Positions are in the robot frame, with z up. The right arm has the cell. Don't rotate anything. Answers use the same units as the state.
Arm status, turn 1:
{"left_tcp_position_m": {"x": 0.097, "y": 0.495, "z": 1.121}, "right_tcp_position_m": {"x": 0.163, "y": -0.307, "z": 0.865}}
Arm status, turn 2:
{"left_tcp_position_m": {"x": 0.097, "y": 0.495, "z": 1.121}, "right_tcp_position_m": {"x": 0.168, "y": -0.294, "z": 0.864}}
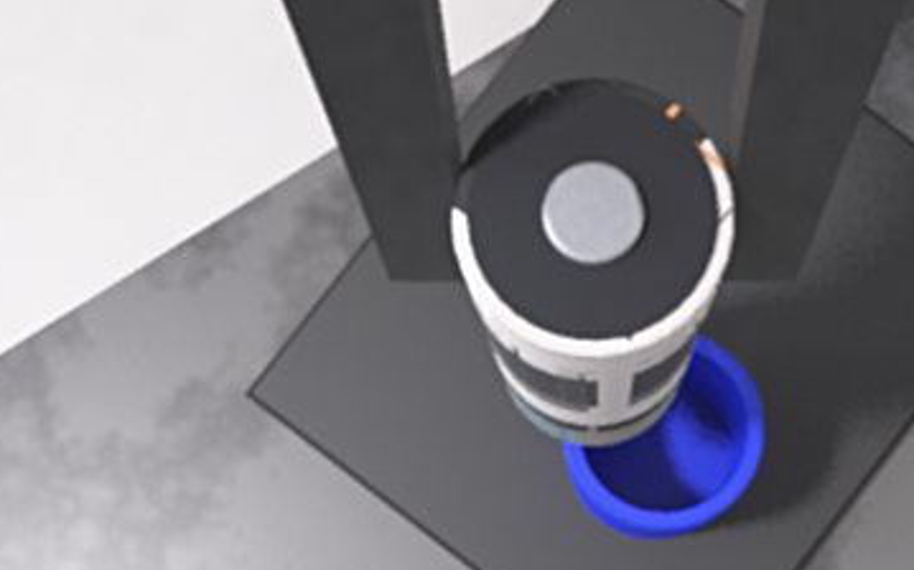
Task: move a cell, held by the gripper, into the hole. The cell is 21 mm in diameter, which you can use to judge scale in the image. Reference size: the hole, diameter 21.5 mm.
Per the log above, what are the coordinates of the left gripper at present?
{"x": 0.097, "y": 0.495, "z": 1.121}

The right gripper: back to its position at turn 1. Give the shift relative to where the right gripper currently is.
{"x": -0.005, "y": -0.013, "z": 0.001}
